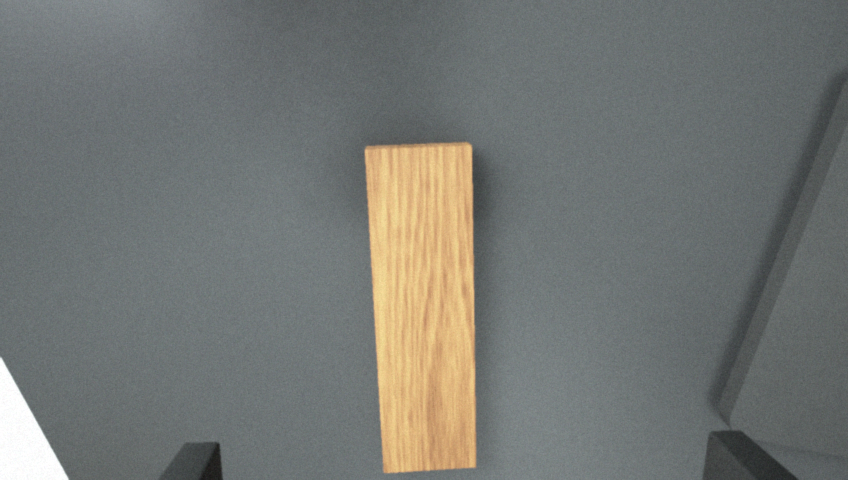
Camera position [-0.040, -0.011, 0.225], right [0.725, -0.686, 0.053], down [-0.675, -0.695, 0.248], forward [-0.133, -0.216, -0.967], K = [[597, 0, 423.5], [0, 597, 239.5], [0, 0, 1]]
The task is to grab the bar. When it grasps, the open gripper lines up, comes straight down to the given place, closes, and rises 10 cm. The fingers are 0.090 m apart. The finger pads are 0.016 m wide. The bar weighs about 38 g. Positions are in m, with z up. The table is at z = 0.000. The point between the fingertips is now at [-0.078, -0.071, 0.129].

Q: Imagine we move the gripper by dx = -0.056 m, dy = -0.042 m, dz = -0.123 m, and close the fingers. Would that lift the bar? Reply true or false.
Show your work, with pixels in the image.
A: Open fingertips: [289, 437] and [507, 432]
Their height above the table: 0.006 m
Way in: clear.
The fingers overlap it by 0.007 m from their tips.
Width at the pads: 0.038 m
Once gripped, the pads press on it head-on.
Weight: about 38 g
Center of mass: [423, 314], 0.053 m horizontally from the middle of where it's gripped
The pads can hold that.
Answer: true
